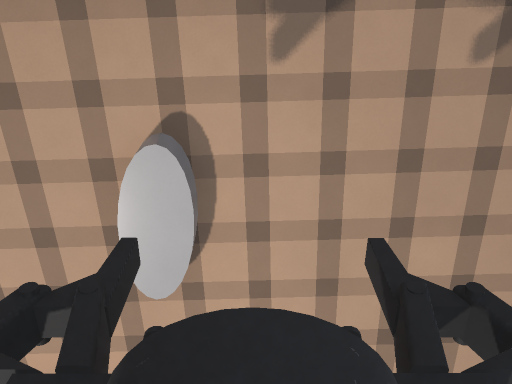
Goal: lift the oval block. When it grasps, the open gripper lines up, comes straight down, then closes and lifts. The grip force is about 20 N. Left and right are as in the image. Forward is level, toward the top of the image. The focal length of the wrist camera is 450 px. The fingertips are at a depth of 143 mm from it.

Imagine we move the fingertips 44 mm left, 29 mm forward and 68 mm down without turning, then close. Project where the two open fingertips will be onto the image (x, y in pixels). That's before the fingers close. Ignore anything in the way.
(64, 106) and (234, 106)

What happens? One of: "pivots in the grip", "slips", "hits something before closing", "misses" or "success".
misses
